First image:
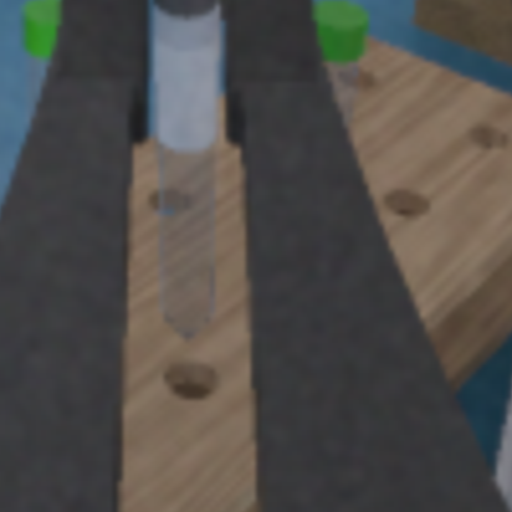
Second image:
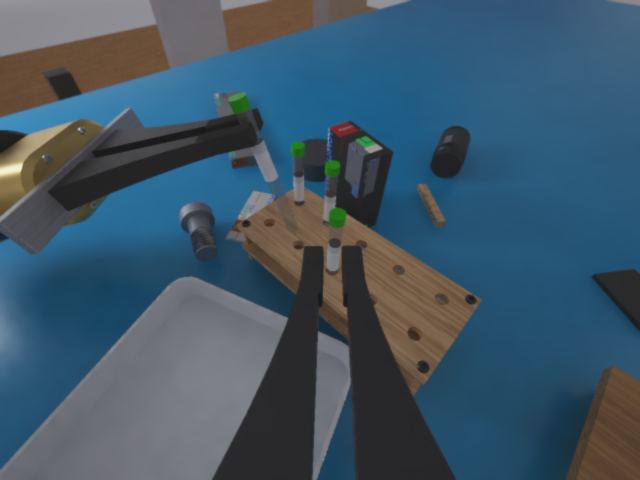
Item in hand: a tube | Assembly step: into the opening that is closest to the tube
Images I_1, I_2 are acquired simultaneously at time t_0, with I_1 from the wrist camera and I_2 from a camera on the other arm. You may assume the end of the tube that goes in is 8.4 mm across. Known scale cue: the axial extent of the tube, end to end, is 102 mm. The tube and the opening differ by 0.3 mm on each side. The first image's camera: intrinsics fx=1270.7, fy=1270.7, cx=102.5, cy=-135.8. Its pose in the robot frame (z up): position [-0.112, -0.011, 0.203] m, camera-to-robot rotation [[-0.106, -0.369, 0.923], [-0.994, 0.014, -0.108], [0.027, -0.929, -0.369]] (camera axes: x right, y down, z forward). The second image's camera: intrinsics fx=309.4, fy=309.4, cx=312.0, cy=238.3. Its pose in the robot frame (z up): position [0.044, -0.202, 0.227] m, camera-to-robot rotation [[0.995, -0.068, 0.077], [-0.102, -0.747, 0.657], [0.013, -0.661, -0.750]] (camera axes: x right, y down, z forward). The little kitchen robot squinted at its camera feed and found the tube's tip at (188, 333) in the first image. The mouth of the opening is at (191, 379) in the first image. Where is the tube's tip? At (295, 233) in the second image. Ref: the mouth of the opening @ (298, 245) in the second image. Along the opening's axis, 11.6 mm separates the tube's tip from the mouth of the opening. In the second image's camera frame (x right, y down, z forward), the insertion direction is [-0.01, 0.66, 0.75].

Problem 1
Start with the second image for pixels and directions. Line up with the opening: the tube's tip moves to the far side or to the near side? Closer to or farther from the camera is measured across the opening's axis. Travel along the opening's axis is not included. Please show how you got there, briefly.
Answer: The second image: bottom at (295, 233), opening at (298, 245)
The first image: bottom at (188, 333), opening at (191, 379)
Let g be the gap along the axis, d the offset away from the second image's camera, and s the offset to the right in the second image
s ≈ -2.1 mm
In the second image it looks 8.6 mm out along the axis: 0.65 g + 0.76 d + 0.01 s = 8.6
In the first image it looks -1.1 mm across the axis (right is positive): -0.98 d - 0.18 s = -1.1
Solving: g = 11.5 mm, d = 1.5 mm
So: Near side
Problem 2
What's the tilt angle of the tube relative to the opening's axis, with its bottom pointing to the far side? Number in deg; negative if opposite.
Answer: -5
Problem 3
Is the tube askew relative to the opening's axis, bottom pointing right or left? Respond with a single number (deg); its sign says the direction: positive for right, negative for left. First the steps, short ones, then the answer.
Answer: Bottom at (295, 233)
50 mm back along its center line: (271, 178)
If it were straight, that would be at (293, 179)
The difference has a component of 21.6 px left
At about 1.6 px/mm, that's 21.6 / 1.6 = 13.5 mm
Its top leans asin(13.5 / 50) = 16° that way, so its bottom points right
So: 16
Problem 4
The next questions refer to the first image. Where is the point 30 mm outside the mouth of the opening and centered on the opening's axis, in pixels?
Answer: (201, 231)
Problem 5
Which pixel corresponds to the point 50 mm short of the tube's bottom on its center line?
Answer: (186, 129)
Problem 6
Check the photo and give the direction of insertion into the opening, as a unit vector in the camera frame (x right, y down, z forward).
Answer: [-0.03, 0.93, 0.37]
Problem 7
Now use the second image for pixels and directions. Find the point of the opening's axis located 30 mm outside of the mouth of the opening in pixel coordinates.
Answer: (297, 217)
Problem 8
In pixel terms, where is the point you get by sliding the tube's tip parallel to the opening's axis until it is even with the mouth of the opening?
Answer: (295, 243)
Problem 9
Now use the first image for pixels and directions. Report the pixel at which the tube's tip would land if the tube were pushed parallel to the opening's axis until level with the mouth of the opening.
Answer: (184, 389)
